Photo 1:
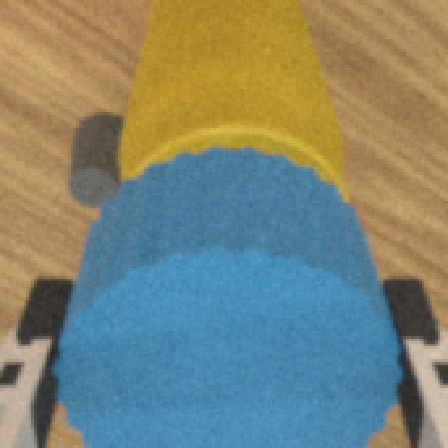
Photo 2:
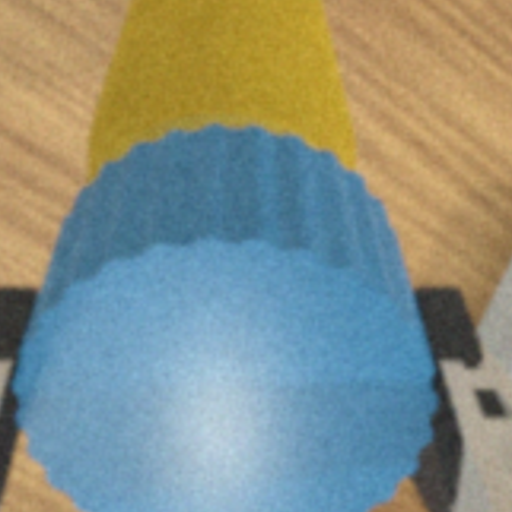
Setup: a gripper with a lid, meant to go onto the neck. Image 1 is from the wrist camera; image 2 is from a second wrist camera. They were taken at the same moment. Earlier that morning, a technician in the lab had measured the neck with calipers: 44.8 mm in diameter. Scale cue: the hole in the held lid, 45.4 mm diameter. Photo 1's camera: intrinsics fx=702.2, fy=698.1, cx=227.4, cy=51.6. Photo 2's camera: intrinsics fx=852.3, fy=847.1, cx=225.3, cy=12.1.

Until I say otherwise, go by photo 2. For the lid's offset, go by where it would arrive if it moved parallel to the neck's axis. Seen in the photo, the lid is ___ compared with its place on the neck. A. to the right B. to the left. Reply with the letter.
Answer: A

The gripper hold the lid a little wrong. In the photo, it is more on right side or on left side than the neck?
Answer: Right side

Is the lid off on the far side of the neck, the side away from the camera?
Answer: No

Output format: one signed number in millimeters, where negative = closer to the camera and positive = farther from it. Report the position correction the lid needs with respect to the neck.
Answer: 1.0

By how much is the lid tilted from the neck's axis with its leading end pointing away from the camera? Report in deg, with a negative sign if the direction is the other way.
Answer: 0

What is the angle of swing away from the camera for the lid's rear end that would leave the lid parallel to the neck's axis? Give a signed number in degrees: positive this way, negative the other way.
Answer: 0
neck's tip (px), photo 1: [233, 230]
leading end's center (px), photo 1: [226, 267]
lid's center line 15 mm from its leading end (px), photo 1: [227, 332]
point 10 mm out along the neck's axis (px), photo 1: [235, 266]
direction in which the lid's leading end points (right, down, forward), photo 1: [-0.01, -0.41, 0.91]
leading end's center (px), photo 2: [227, 273]
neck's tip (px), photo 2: [218, 241]
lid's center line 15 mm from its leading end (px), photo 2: [225, 349]
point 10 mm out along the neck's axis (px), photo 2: [217, 283]
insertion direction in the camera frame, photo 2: [0.01, -0.37, 0.93]
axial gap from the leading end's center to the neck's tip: 9.0 mm
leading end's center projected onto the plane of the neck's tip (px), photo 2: [228, 236]
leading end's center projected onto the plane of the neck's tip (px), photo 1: [225, 234]
